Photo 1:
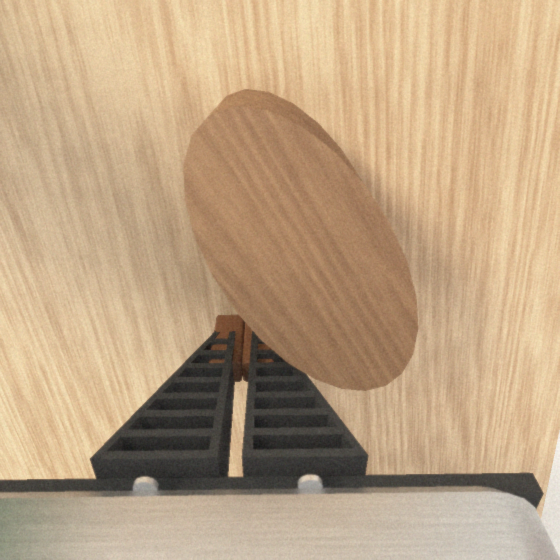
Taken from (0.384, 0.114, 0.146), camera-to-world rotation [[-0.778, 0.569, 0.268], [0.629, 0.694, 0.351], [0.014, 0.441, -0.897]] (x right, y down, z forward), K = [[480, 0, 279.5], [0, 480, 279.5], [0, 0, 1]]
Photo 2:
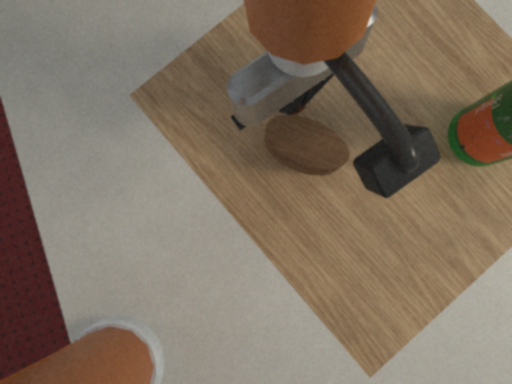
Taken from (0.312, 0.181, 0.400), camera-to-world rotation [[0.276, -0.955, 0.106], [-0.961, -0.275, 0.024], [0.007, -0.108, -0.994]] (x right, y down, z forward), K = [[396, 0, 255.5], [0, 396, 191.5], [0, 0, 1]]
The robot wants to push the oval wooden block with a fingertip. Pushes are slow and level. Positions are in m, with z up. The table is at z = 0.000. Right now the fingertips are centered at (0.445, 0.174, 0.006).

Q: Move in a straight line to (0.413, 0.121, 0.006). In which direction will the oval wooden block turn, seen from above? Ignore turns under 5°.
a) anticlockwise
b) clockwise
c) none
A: b

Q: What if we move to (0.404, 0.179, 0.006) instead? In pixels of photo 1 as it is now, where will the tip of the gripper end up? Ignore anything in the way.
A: (352, 264)

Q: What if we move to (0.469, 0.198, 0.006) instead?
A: (240, 401)

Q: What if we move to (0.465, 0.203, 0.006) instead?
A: (255, 403)

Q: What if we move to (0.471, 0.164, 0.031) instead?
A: (153, 391)
